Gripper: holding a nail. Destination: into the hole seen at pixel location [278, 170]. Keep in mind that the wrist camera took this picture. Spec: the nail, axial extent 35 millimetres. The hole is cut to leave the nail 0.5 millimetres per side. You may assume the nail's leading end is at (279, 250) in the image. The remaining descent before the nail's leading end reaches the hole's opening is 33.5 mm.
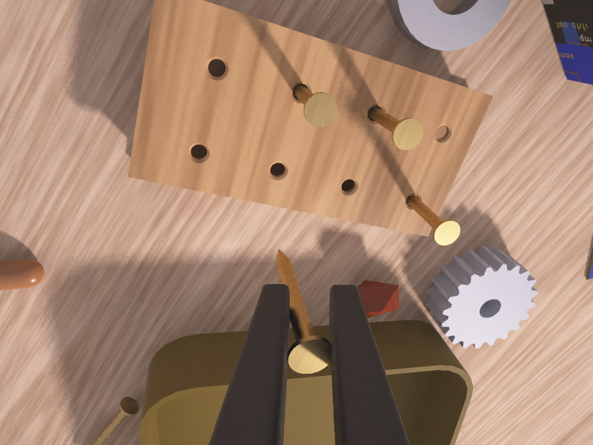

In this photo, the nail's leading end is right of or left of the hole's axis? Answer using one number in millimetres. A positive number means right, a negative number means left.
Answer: -7.4
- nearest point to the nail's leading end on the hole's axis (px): (300, 218)
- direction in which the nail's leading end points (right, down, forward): [-0.19, -0.47, 0.86]

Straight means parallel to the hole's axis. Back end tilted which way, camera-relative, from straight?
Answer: Away from the camera.
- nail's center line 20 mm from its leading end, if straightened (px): (294, 299)

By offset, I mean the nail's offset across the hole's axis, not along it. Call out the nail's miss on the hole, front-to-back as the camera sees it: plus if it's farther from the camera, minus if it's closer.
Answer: +6.2 mm
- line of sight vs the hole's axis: 22°
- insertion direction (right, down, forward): [-0.19, -0.44, 0.87]
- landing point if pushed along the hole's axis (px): (262, 196)
